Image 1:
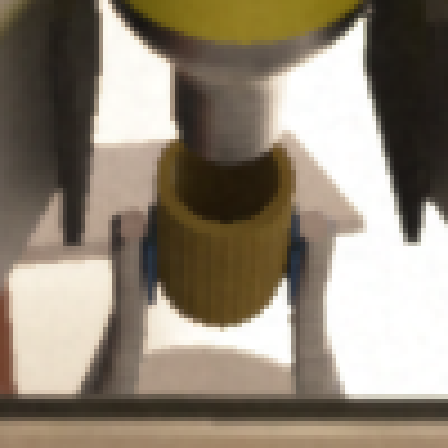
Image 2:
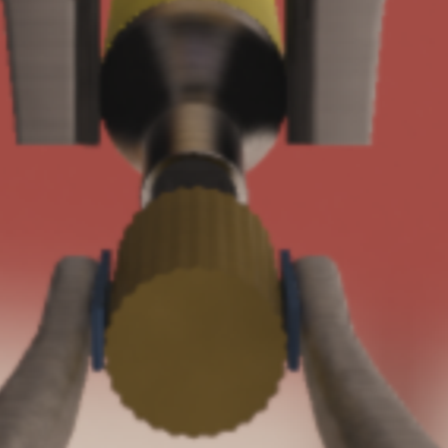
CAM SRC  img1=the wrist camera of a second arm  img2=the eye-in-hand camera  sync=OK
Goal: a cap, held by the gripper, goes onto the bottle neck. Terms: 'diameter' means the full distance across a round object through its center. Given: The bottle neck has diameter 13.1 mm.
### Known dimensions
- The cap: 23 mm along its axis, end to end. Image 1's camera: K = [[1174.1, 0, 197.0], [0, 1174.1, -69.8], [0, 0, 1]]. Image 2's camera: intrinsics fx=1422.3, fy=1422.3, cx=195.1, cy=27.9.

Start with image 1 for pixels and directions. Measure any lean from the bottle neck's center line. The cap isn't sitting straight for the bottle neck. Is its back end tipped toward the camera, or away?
Toward
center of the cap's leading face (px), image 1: (225, 175)
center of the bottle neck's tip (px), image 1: (227, 111)
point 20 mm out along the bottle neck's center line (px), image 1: (222, 189)
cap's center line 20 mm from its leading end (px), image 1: (220, 258)
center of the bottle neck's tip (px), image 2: (193, 199)
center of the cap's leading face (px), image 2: (195, 262)
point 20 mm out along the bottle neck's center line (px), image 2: (194, 283)
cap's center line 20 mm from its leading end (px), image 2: (195, 339)
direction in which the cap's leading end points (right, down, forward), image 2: [0.00, -0.21, 0.98]
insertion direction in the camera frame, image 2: [0.00, -0.34, 0.94]
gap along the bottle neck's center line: 15.7 mm
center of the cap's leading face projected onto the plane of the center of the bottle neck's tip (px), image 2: (195, 198)
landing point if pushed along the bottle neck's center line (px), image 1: (229, 112)
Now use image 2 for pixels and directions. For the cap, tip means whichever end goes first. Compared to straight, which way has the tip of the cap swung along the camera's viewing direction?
Away from the camera
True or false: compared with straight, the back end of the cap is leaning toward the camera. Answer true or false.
true
